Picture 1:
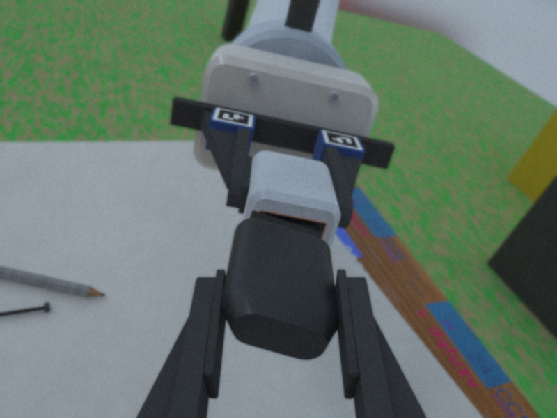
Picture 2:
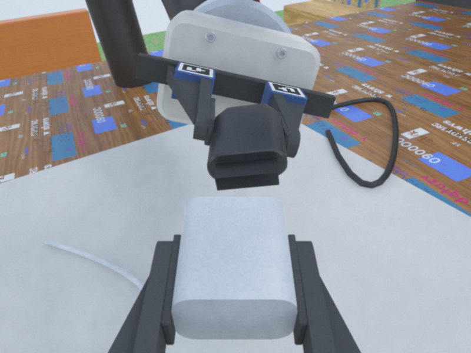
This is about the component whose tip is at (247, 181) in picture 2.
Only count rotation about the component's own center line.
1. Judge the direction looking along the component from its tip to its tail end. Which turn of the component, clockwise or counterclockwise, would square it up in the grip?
Clockwise
